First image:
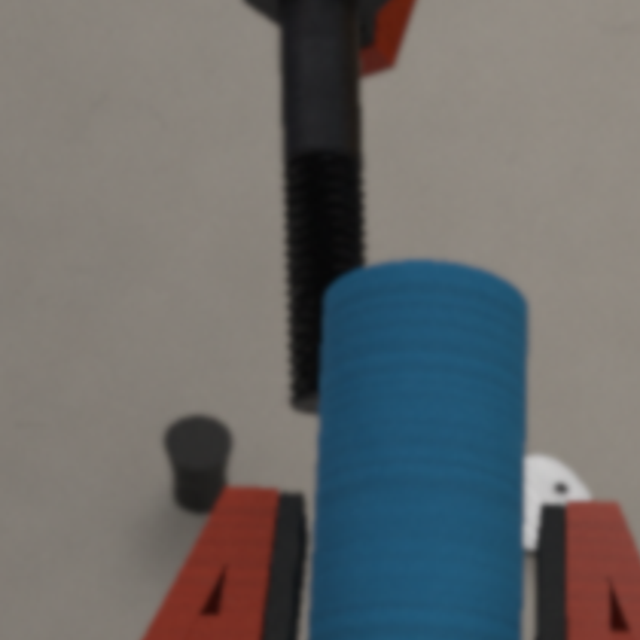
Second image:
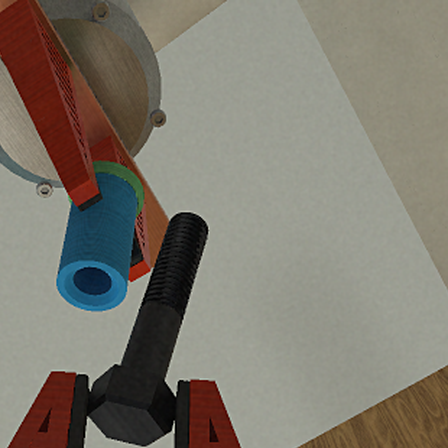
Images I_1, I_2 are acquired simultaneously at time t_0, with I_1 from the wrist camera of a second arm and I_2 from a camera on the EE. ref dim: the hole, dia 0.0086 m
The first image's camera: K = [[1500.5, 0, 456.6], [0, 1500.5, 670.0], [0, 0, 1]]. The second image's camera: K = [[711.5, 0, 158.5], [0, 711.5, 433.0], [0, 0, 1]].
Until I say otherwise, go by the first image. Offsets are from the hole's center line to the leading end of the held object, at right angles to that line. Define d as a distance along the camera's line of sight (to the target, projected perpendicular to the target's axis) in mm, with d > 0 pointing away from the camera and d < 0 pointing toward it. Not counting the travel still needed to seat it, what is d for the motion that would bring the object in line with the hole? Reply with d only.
-28.2
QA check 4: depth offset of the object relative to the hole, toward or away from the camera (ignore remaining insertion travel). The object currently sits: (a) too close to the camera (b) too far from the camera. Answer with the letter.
b
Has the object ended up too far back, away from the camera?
Yes
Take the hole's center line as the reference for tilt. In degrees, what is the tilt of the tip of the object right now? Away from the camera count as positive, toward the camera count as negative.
+9°
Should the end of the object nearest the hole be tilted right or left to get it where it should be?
left
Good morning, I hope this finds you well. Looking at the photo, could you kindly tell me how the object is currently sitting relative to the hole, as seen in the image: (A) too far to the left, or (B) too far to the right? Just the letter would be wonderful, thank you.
A
